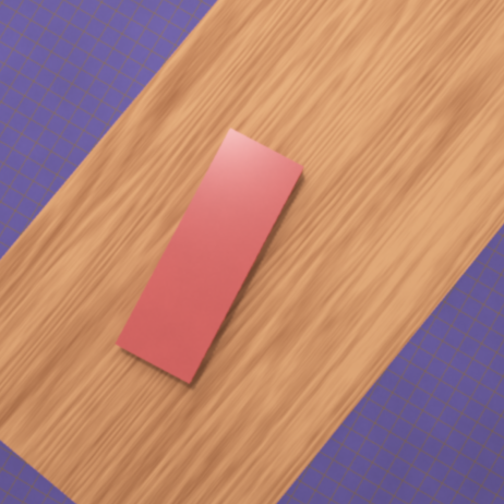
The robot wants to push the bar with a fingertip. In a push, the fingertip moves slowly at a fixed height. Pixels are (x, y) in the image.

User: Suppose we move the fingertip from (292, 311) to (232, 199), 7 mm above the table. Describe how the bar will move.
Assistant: It slides, and turns counterclockwise by about 25° (seen from above).
